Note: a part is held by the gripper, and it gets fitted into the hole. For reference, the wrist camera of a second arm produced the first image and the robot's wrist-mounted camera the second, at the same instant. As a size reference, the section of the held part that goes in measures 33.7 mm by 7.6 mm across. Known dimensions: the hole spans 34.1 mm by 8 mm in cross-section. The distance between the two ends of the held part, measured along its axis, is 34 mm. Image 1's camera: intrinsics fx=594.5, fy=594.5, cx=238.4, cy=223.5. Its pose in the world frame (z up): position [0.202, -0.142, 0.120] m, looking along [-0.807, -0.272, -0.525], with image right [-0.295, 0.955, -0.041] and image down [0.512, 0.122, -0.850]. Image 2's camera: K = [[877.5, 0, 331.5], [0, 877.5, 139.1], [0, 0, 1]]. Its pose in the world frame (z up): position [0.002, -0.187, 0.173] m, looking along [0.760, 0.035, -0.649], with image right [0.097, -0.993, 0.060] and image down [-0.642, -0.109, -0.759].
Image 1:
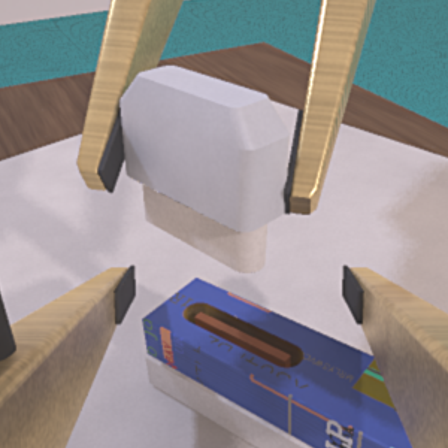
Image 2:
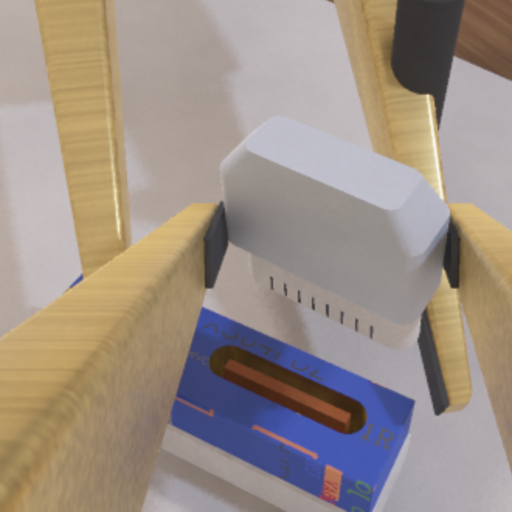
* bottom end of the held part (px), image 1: (201, 238)
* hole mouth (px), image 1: (240, 332)
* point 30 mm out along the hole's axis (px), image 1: (234, 226)
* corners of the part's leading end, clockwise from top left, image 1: (138, 217), (164, 206), (271, 262), (246, 278)
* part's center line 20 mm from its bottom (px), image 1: (200, 154)
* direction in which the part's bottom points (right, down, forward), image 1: [-0.02, 0.86, 0.51]
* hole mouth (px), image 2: (286, 387)
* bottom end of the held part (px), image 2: (331, 299)
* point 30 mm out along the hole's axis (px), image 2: (291, 288)
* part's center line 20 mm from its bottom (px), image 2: (331, 223)
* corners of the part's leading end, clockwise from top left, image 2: (266, 249), (425, 324), (404, 356), (243, 276)
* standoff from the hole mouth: 27 mm
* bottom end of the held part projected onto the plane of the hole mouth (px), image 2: (323, 386)
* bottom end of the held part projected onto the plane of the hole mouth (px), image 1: (209, 331)
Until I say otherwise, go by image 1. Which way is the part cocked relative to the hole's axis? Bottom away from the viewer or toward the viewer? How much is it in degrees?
0 degrees
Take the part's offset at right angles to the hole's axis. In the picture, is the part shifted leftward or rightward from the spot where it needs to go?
It's shifted leftward.
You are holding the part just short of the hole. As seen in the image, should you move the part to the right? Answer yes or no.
Yes
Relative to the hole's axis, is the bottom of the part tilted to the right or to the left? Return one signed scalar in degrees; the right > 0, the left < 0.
-4
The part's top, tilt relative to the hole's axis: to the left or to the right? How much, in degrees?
4 degrees right
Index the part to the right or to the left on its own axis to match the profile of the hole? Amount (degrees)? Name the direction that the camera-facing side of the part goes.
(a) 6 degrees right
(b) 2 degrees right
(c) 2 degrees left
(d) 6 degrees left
a
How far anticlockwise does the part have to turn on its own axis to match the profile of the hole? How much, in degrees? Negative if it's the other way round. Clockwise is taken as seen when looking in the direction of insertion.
+6
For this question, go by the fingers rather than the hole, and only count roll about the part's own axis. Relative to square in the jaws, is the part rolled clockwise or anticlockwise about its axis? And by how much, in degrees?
31 degrees clockwise
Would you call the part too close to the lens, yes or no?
No
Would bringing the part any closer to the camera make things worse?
No
